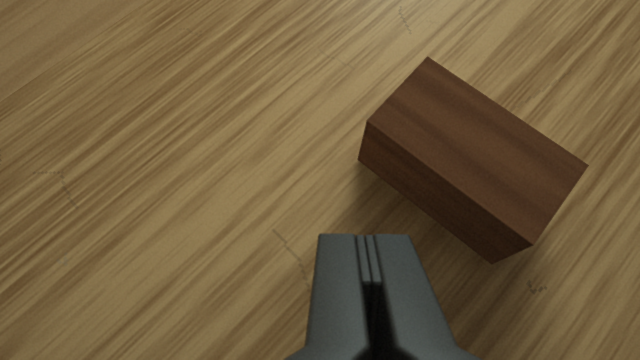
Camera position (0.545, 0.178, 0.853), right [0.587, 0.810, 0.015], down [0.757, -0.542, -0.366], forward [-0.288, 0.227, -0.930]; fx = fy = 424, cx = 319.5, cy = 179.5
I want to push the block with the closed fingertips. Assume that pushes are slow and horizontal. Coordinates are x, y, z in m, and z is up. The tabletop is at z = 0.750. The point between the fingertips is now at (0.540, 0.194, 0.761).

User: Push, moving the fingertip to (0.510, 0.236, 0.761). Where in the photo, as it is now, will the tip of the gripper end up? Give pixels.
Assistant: (419, 87)

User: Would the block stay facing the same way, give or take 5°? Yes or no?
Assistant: No

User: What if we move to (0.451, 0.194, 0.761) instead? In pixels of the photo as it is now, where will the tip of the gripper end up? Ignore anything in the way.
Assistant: (162, 11)

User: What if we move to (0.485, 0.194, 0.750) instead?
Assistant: (233, 119)
